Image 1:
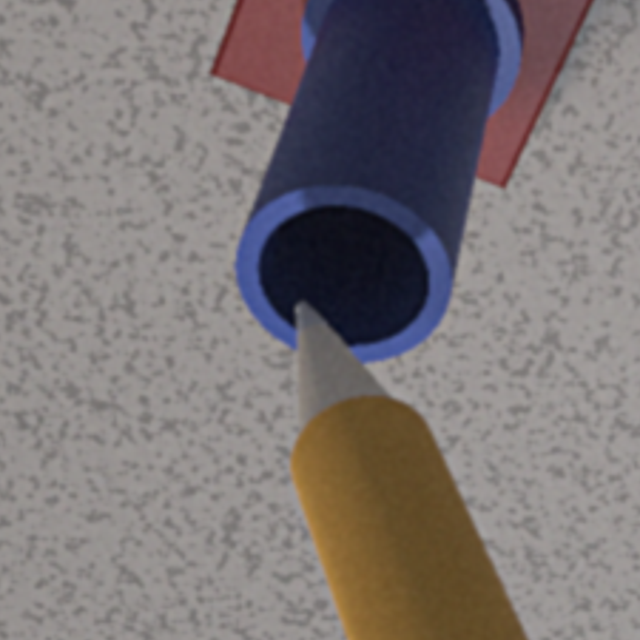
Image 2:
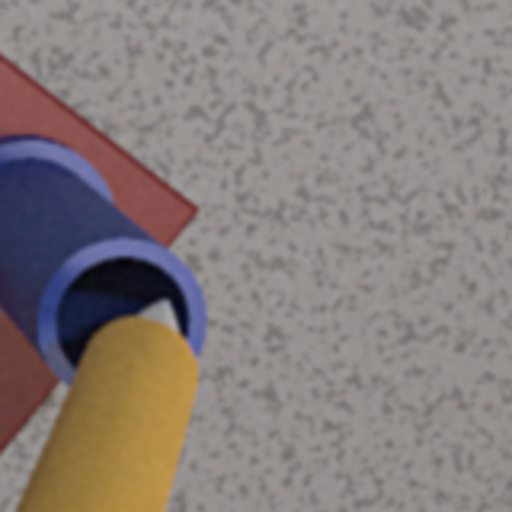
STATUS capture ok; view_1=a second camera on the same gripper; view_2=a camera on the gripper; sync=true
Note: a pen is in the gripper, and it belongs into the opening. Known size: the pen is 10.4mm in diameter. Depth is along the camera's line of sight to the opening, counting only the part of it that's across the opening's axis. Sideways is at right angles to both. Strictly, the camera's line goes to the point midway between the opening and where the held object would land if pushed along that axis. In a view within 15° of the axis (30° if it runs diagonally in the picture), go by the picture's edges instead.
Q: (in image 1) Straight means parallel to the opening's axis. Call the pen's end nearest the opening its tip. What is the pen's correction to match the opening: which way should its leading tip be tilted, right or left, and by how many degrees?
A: Right, 17 degrees
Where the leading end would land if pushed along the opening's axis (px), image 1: (303, 305)

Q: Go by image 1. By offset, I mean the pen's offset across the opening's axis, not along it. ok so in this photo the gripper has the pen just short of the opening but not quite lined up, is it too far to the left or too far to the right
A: too far to the left

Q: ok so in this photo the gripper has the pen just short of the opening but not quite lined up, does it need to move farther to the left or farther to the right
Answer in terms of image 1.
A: farther to the right
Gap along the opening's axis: 0.3 mm
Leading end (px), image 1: (302, 307)
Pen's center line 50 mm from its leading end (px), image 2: (110, 457)
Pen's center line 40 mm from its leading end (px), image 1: (409, 570)
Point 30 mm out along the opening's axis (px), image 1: (277, 507)
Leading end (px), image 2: (164, 304)

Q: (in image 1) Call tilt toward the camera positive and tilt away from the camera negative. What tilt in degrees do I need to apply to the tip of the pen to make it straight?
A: +12°

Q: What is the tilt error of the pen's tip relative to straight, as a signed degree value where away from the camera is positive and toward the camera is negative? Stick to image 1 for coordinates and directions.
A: +12°
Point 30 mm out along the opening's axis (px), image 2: (211, 411)
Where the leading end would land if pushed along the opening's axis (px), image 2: (163, 303)
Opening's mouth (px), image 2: (122, 322)

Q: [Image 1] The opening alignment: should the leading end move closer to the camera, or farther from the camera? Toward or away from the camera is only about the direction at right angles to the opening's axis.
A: Closer

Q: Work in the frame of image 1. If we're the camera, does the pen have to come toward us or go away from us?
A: toward us
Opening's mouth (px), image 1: (344, 277)

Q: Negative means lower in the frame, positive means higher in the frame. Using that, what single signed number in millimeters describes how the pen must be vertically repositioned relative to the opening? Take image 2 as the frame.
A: -1.9 mm

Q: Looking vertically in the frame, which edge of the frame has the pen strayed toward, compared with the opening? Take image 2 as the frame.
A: The top edge
